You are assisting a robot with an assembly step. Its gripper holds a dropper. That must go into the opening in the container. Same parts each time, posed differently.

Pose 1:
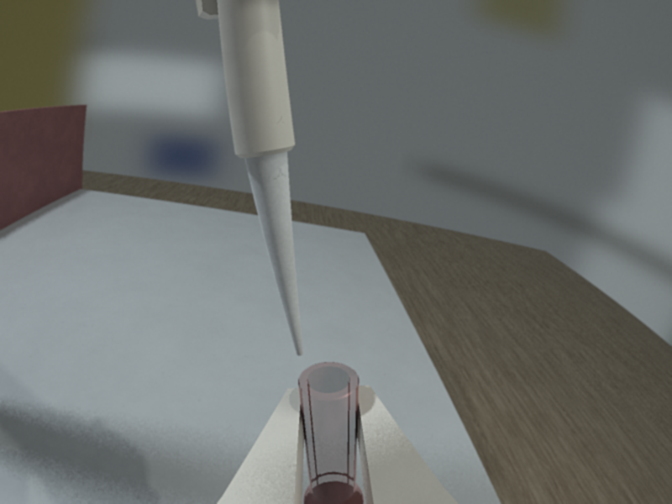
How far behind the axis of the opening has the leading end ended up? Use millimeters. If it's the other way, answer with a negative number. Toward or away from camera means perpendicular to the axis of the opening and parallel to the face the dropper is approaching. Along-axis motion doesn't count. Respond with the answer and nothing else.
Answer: 4
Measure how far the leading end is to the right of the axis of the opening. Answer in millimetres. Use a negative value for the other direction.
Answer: -7
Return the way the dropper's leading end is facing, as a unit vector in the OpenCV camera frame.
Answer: [0.10, 0.92, 0.37]

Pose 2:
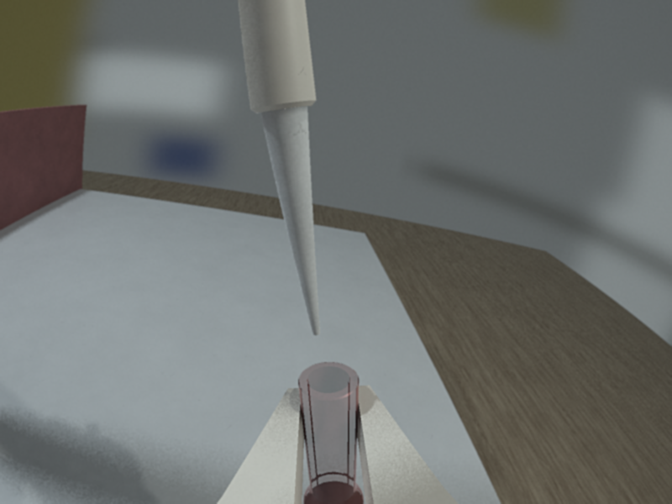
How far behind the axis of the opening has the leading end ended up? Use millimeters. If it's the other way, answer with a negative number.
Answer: -1
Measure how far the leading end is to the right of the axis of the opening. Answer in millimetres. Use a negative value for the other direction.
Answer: -3
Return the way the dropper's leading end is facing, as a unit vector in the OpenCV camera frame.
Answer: [0.10, 0.91, 0.39]

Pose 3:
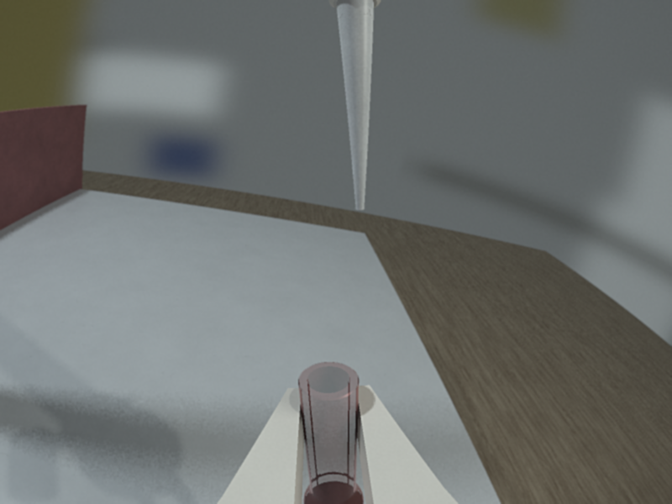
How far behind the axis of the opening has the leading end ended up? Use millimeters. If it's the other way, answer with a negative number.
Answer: 6
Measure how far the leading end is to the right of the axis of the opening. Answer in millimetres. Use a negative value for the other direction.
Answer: 9
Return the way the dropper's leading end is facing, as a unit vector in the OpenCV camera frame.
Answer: [0.02, 0.98, 0.18]

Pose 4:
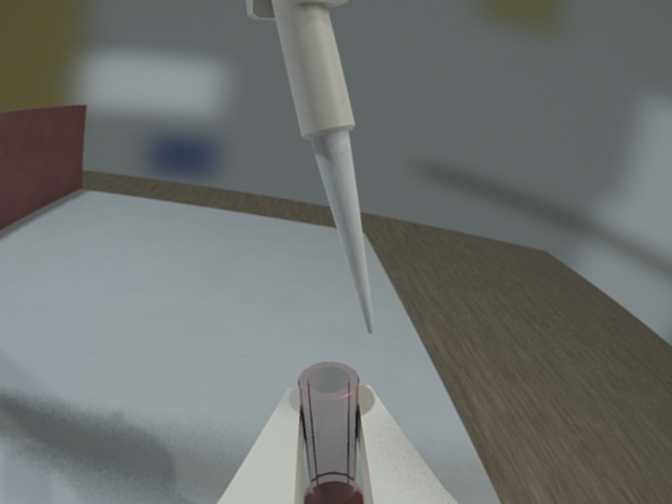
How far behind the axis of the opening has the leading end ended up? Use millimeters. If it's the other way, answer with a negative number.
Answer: 8
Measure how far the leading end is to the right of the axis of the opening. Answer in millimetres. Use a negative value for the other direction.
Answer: 12
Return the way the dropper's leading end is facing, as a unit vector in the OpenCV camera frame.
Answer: [0.21, 0.94, 0.25]

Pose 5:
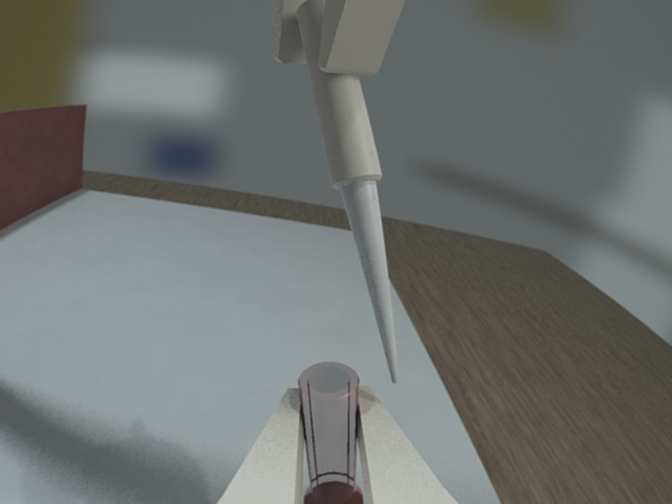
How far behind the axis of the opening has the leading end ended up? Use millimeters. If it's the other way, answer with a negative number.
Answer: -1
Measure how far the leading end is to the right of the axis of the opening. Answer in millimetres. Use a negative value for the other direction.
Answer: 19
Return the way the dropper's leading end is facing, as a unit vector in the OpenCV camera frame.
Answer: [0.20, 0.98, 0.01]

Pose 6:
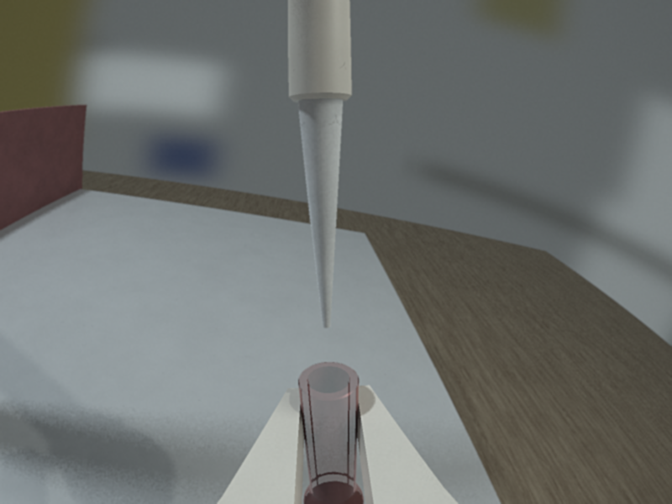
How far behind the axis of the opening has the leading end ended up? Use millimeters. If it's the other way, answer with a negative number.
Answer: 0
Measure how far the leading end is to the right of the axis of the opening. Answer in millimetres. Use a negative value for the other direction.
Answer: 0
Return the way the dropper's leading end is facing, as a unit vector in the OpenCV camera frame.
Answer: [0.02, 0.94, 0.33]

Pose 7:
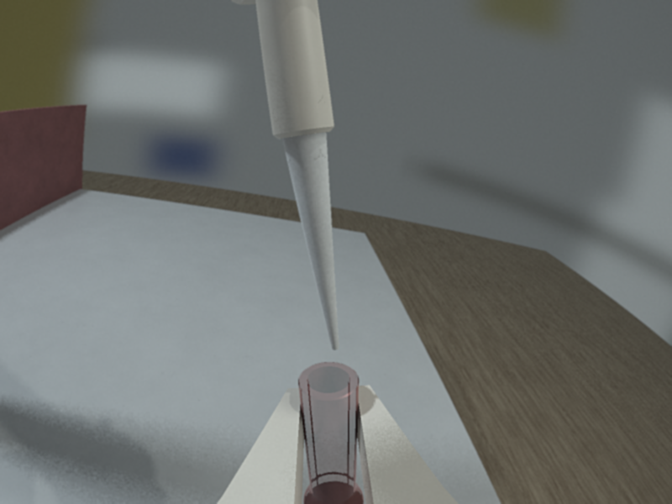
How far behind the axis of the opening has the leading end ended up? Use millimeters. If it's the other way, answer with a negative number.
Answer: 0
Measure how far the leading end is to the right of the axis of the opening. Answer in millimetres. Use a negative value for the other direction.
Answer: 2
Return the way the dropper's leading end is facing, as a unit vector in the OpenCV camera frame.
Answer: [0.12, 0.94, 0.33]

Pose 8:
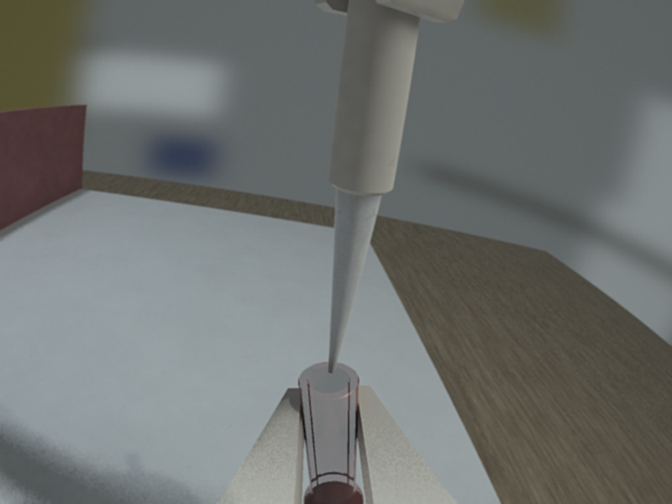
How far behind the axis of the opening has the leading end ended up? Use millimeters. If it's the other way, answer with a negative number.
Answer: 3
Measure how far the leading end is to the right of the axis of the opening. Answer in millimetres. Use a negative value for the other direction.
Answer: 1
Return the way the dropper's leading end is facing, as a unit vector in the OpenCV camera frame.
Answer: [-0.11, 0.87, 0.48]
